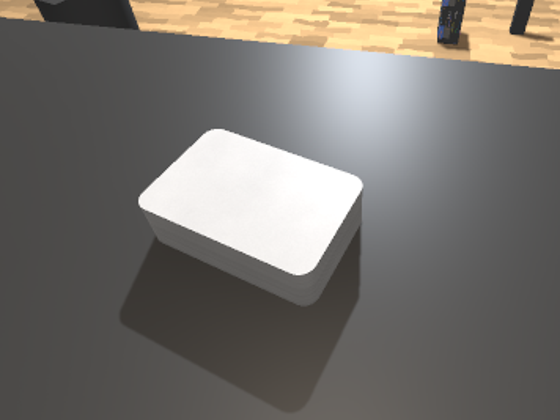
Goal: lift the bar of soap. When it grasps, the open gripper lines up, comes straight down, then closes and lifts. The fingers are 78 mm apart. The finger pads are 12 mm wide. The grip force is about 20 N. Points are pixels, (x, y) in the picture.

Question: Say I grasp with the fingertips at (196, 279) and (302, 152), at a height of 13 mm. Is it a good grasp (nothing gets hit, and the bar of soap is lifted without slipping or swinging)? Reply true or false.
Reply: true
